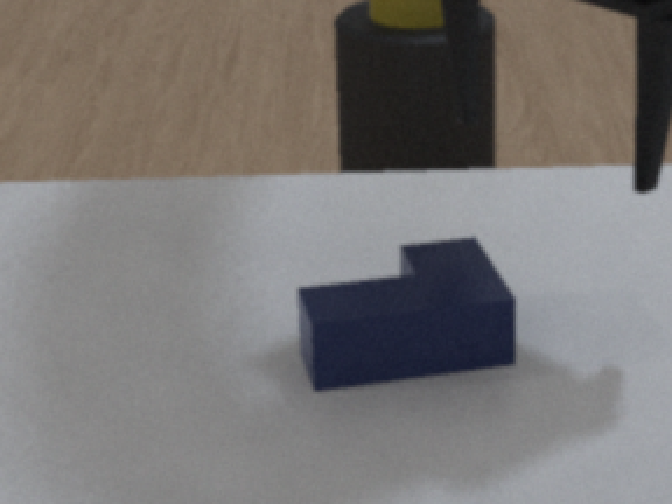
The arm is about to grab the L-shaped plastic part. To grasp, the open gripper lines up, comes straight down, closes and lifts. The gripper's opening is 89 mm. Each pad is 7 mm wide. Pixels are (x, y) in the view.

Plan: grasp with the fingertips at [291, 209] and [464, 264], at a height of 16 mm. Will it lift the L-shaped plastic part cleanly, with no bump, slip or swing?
No
